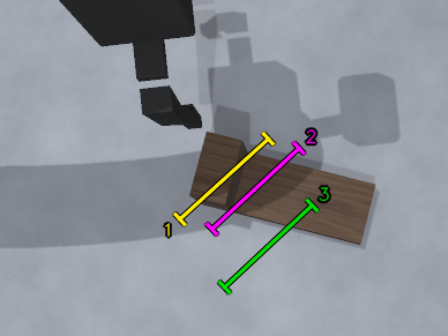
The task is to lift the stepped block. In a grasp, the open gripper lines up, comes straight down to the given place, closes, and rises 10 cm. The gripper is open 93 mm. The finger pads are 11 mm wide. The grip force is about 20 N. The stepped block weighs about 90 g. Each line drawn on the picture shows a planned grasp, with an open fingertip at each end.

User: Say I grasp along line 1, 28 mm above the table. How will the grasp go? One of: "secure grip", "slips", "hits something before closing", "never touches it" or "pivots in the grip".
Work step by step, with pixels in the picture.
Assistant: Open fingertips: (179, 219) and (268, 138)
Way in: clear.
The fingers overlap it by 25 mm from their tips.
Width at the pads: 53 mm
Once gripped, the pads press on it about 10° from head-on.
Weight: about 90 g
Center of mass: (265, 187), 33 mm horizontally from the middle of where it's gripped
The pads can hold that.
Answer: secure grip
